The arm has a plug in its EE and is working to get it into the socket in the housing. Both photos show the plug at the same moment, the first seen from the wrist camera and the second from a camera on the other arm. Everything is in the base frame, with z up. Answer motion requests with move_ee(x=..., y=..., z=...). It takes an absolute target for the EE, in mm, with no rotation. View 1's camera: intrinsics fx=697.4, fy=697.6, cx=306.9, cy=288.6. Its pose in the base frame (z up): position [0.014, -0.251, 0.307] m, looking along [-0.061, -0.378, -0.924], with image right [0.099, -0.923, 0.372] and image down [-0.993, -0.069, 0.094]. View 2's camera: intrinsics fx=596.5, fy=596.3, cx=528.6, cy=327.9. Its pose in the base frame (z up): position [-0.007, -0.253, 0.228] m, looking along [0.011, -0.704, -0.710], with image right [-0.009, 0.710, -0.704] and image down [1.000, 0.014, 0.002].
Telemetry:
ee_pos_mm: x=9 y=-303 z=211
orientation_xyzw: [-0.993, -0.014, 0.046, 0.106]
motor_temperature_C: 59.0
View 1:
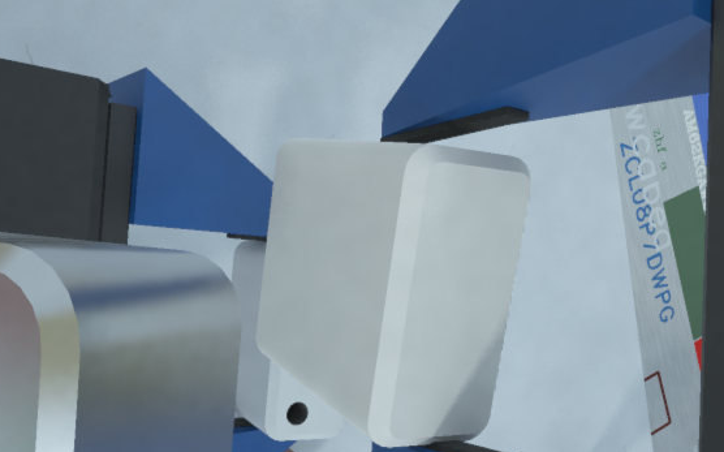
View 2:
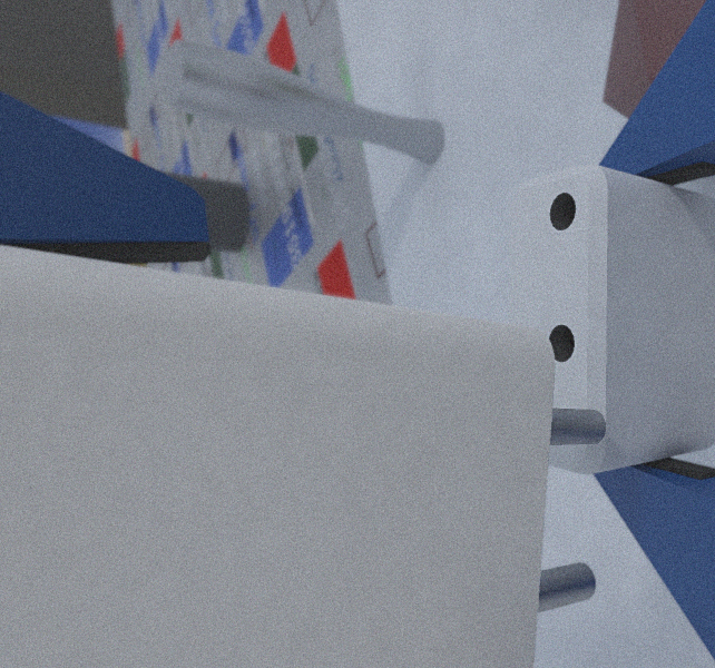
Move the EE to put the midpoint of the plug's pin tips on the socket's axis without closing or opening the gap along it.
move_ee(x=-20, y=-313, z=210)
